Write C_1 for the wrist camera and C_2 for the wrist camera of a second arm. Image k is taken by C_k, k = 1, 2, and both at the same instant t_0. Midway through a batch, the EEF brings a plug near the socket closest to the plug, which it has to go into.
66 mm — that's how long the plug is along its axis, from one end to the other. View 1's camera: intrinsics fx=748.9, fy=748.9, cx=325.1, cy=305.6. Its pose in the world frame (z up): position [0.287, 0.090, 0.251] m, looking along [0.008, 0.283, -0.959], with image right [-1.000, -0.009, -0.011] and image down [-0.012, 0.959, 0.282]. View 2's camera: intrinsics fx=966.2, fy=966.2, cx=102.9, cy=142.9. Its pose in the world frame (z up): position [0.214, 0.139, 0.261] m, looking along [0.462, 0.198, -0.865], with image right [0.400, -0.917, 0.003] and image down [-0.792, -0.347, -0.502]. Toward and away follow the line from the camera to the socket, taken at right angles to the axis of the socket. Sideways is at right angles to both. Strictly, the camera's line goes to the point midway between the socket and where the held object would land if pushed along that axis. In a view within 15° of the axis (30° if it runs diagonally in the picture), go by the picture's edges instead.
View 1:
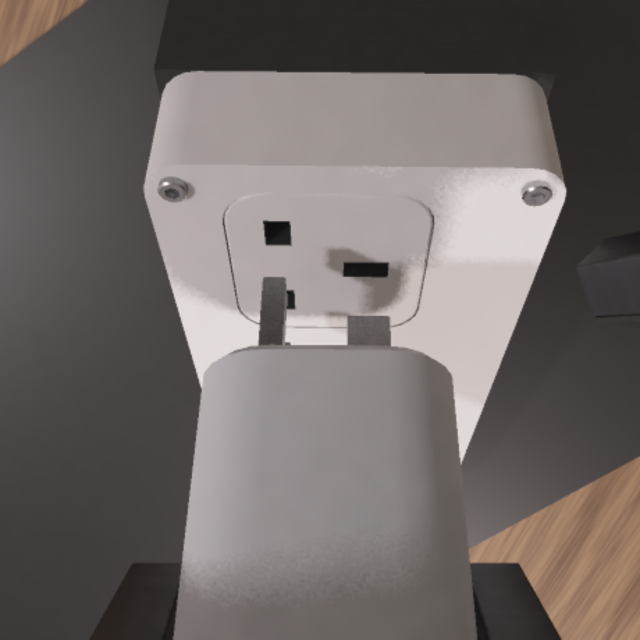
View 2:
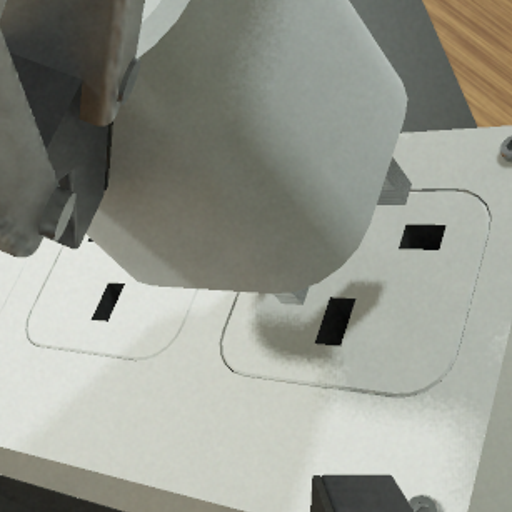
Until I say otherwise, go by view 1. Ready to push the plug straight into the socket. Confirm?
Yes. It's lined up and straight, so push it straight in.
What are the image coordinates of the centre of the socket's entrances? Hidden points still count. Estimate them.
(328, 269)
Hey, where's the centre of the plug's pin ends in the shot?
(328, 319)
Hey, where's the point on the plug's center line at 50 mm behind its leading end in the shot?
(325, 594)
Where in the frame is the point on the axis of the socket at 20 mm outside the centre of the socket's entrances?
(326, 356)
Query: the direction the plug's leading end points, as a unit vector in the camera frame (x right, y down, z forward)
[0.01, -0.83, 0.56]
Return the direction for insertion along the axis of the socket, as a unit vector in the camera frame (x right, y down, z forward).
[0.01, -0.83, 0.56]
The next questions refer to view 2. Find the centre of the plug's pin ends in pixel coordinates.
(315, 245)
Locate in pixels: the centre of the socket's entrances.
(347, 282)
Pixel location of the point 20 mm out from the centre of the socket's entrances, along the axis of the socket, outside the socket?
(291, 216)
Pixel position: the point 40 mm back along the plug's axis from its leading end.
(183, 90)
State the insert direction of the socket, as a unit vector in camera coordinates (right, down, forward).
[0.58, 0.61, 0.54]
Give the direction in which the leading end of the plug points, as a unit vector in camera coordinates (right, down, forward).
[0.59, 0.61, 0.54]
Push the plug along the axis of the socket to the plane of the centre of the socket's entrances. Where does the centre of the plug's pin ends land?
(348, 283)
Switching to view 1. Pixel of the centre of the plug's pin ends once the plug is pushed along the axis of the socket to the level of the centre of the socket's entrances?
(329, 269)
